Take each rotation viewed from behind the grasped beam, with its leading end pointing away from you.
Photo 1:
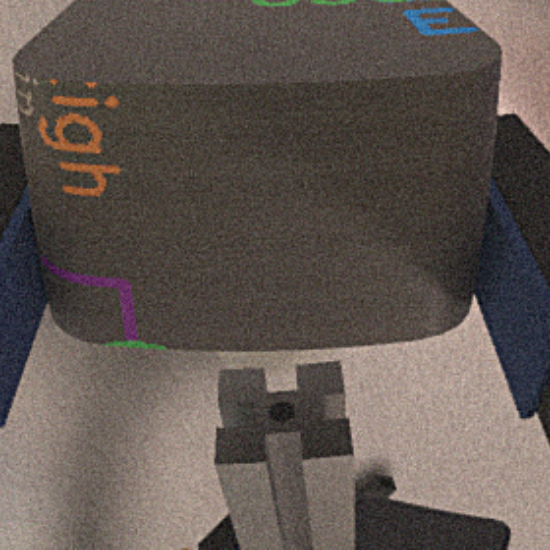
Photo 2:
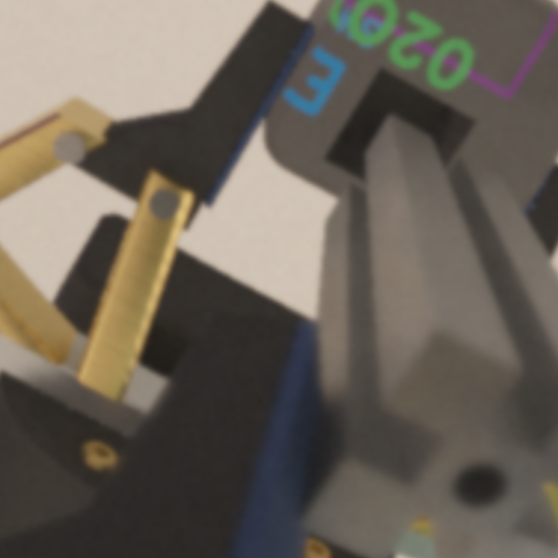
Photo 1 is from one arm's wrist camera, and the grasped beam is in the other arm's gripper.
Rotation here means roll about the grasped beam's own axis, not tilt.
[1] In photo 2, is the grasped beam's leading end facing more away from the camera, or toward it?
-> away
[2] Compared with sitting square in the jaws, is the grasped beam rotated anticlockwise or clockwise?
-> clockwise
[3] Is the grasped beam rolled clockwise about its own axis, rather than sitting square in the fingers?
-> yes
